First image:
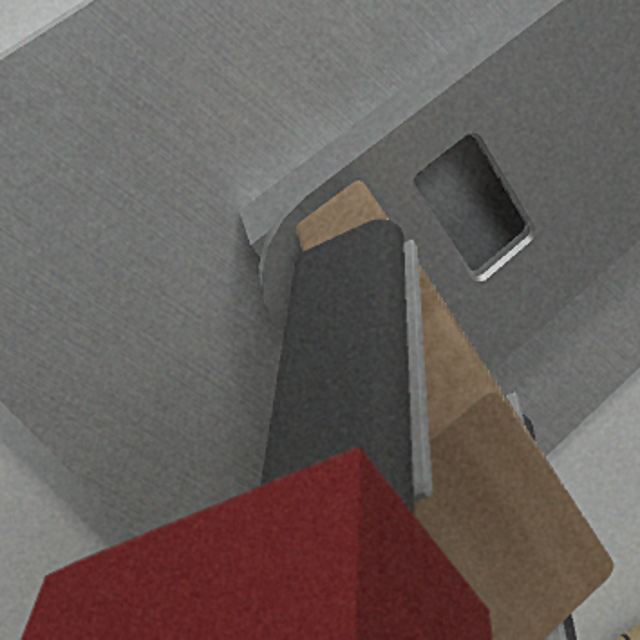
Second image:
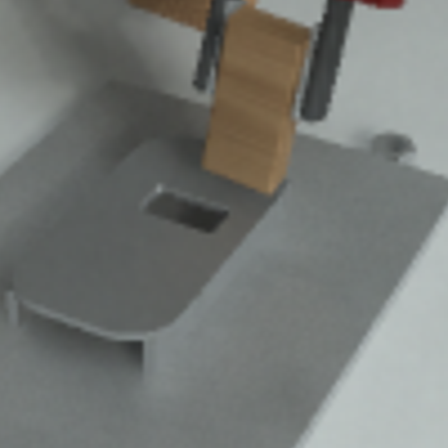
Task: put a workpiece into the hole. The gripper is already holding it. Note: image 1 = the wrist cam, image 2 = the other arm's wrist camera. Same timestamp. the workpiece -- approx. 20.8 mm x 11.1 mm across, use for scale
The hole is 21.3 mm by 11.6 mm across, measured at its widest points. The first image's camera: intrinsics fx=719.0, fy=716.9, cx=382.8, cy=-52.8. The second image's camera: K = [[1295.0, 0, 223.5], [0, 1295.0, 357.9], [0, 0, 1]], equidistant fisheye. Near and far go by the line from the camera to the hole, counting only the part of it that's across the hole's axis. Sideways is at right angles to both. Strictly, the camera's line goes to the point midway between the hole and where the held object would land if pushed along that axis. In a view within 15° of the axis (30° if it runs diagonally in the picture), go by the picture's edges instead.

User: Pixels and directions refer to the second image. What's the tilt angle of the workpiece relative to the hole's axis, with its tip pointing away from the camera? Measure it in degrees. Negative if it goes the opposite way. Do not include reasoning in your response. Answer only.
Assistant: 0.4
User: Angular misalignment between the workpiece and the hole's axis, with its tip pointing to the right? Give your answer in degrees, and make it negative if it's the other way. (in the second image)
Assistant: -6.3
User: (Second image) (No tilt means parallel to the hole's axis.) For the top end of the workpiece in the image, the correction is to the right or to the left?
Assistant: left
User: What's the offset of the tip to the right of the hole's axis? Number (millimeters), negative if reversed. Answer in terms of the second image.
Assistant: 15.0
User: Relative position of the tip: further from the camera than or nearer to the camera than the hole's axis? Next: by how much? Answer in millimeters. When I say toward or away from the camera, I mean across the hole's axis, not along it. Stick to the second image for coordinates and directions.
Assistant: 12.3 mm further
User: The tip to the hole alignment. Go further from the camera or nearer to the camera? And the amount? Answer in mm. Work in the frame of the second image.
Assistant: 12.3 mm nearer
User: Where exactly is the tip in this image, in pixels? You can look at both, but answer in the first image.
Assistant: [366, 259]
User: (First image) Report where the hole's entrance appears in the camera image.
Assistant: [476, 208]
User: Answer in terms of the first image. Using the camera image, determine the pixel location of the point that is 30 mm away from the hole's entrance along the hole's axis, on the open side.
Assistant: [598, 326]
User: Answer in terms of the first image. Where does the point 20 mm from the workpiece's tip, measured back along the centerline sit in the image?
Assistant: [409, 343]
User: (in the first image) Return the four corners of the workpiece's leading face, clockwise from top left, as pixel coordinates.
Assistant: [292, 227], [360, 177], [437, 290], [373, 340]
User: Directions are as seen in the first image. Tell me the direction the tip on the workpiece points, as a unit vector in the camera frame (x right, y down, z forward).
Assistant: [-0.26, -0.05, 0.96]
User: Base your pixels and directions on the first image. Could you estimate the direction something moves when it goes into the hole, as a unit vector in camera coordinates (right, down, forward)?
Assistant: [-0.34, -0.11, 0.93]
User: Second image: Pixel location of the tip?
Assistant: [243, 171]
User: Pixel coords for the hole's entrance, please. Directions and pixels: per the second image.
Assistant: [184, 209]
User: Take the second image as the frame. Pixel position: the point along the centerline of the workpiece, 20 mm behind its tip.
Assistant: [255, 108]
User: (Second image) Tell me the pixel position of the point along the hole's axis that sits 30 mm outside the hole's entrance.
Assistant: [187, 111]
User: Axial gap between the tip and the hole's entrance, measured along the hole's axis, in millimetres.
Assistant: 4.6 mm
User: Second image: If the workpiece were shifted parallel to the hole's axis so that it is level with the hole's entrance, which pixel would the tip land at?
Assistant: [242, 185]
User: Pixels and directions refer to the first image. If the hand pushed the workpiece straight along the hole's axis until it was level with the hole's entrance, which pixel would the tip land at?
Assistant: [356, 243]
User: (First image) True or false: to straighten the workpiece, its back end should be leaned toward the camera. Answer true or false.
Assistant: false
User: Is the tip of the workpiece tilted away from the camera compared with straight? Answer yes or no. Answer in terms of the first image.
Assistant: yes
